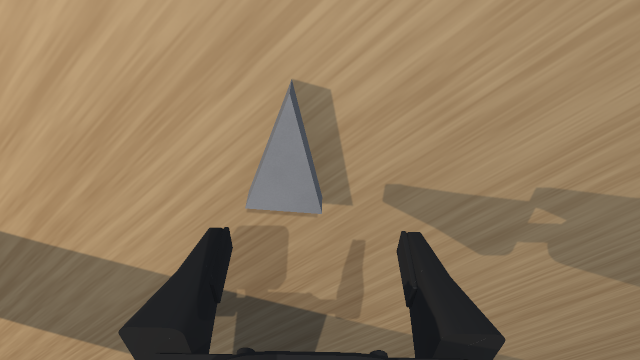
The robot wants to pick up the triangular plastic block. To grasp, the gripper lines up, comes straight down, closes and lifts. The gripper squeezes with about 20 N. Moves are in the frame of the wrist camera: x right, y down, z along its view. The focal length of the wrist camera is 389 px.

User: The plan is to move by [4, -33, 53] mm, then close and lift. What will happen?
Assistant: A finger hits the triangular plastic block on the way in.

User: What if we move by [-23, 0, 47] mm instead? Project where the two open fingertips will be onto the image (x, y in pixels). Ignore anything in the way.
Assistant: [206, 223] and [333, 226]

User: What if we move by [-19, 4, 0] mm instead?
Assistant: [183, 247] and [350, 250]

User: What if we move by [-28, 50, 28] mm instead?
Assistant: [183, 336] and [325, 339]

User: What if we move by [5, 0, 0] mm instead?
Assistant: [243, 237] and [410, 240]
